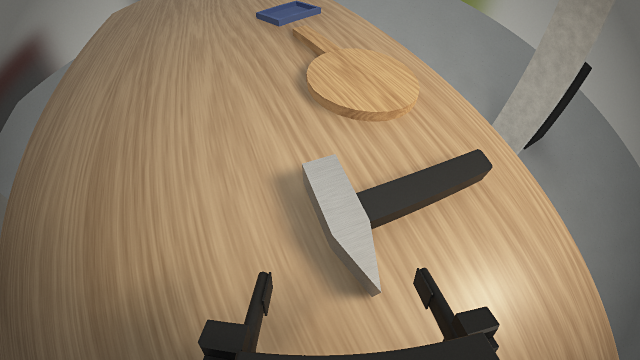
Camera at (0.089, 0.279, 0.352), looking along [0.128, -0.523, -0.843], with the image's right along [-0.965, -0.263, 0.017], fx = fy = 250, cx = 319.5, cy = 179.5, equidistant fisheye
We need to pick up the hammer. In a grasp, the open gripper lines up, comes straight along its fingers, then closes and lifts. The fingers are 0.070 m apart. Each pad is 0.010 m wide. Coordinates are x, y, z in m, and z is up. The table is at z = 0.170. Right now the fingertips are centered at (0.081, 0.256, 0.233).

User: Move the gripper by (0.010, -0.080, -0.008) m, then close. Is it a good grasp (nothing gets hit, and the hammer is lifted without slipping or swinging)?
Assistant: No

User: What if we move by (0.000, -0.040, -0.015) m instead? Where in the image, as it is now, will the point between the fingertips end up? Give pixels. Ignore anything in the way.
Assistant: (358, 219)

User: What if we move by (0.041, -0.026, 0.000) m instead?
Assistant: (281, 212)

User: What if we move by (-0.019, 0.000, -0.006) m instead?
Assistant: (381, 290)
